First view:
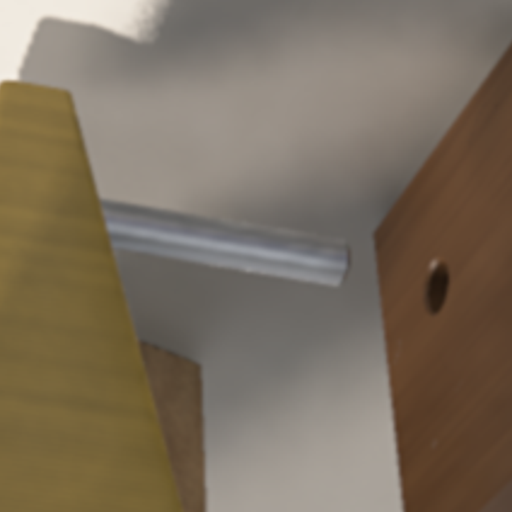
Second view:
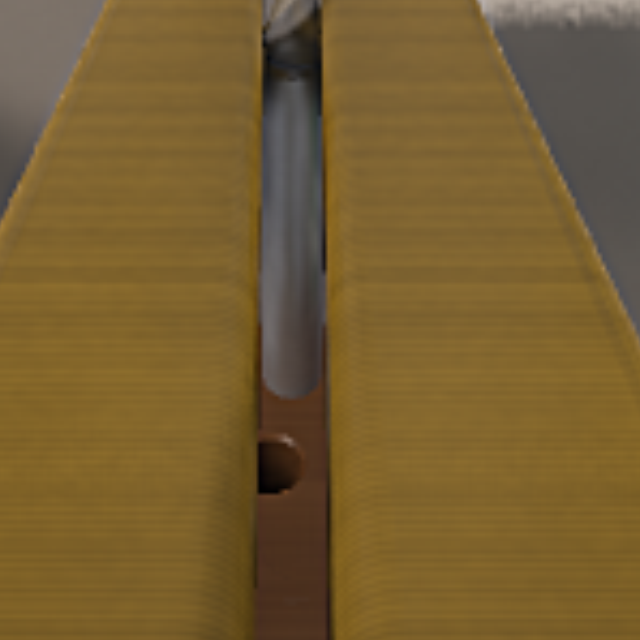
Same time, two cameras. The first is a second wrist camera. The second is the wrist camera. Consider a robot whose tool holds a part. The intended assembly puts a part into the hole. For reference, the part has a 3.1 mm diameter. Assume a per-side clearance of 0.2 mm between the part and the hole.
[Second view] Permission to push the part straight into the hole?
Not yet. Shift the part 0.12 cm left. Then slide it straight in.
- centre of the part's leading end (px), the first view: (343, 263)
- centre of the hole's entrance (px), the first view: (435, 286)
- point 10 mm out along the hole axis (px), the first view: (293, 262)
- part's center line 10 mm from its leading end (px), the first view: (196, 238)
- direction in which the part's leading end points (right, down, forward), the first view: [0.97, 0.18, 0.17]
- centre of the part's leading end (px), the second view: (292, 378)
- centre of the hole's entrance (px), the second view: (270, 463)
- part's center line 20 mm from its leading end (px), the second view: (292, 92)
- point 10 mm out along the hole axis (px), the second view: (269, 336)
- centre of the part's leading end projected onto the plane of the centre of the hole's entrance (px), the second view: (292, 467)
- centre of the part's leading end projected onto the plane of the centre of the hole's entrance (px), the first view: (443, 280)
